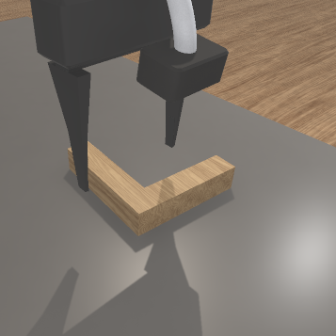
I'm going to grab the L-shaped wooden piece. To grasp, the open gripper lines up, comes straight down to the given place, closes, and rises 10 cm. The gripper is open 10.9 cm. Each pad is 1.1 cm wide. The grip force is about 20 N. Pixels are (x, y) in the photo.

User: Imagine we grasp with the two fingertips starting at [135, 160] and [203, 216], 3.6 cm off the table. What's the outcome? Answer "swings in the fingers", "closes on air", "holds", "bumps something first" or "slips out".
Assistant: closes on air
